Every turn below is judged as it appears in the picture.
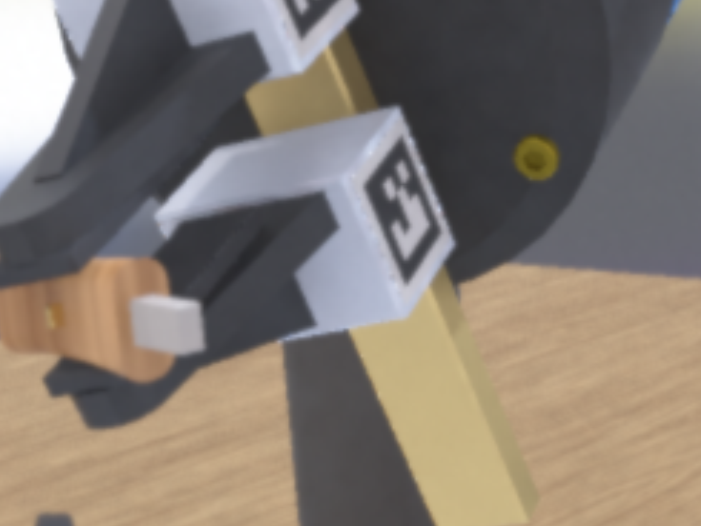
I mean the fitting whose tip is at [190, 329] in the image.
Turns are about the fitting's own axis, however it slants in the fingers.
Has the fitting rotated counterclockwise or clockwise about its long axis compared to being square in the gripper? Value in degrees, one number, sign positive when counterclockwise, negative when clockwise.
-21
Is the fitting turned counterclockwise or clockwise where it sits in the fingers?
clockwise
